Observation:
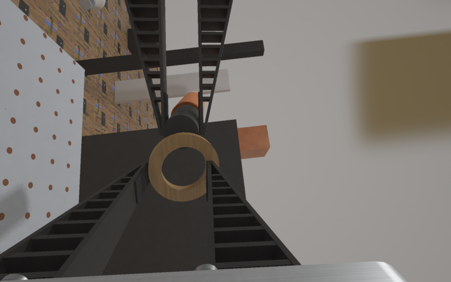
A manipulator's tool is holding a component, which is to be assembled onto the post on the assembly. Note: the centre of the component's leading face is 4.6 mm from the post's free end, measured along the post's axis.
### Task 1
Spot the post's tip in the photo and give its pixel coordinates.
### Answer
[180, 132]

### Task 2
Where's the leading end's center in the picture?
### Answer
[183, 165]

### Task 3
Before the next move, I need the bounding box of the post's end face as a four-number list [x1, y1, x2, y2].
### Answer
[163, 115, 198, 148]

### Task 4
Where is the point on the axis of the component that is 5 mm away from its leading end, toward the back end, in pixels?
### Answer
[184, 168]

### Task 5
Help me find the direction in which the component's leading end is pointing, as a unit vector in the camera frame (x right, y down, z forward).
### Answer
[-0.27, -0.24, 0.93]

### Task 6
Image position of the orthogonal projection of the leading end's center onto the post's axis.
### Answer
[179, 134]

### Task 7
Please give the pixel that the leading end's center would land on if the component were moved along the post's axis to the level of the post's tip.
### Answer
[184, 163]

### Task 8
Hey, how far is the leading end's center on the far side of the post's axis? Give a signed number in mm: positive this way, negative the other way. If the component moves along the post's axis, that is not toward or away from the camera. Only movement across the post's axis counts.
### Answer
17.6

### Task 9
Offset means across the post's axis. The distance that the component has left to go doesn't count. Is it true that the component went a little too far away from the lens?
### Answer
Yes

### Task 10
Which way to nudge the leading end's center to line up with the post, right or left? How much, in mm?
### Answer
Left, 7.7 mm

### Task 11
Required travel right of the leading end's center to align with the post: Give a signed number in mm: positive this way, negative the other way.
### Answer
-7.7
